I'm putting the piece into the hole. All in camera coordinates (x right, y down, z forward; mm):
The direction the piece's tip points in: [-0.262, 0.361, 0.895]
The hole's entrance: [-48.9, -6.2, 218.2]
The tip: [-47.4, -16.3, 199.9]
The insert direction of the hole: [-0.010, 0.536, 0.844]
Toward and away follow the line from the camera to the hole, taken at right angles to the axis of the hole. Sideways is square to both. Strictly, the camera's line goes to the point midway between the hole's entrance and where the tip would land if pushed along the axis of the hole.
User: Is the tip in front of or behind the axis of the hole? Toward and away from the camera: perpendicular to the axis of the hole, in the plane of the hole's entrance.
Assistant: in front
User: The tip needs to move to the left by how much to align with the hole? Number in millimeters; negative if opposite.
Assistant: +0.7
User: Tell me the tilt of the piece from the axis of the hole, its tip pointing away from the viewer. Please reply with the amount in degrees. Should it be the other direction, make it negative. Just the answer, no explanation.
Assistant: +15.0
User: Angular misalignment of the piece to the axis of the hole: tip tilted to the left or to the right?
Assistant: left
